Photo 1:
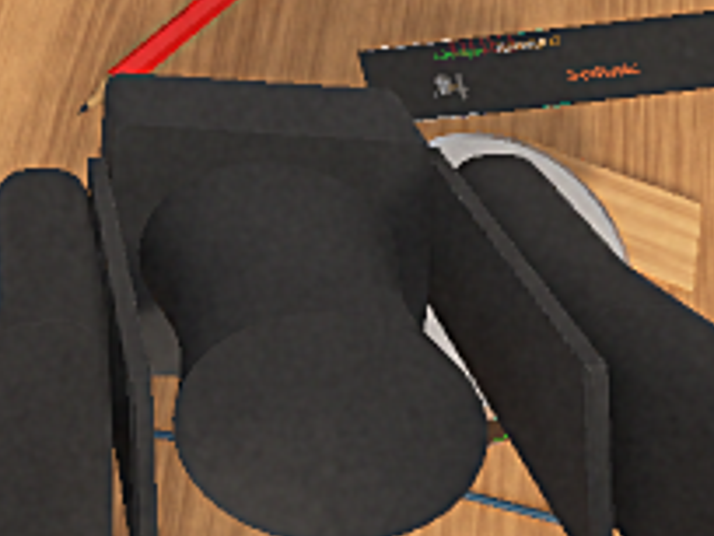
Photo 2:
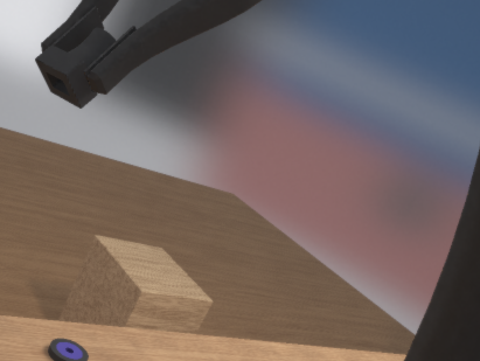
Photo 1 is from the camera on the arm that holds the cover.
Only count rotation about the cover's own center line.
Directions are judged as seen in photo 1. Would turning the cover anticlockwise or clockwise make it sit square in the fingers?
anticlockwise
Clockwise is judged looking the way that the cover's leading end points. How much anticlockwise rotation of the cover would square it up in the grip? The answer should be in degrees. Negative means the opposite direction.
5
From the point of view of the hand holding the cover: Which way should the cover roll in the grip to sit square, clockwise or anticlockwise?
anticlockwise
